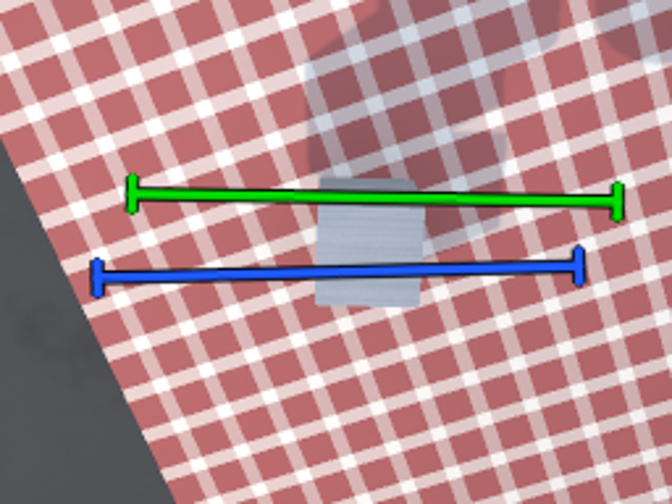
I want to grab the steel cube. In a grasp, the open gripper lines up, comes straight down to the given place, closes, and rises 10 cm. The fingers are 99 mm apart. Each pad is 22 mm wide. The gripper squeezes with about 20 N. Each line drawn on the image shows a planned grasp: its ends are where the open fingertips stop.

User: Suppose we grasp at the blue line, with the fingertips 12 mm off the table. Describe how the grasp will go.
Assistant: It's held firmly, and lifts cleanly.
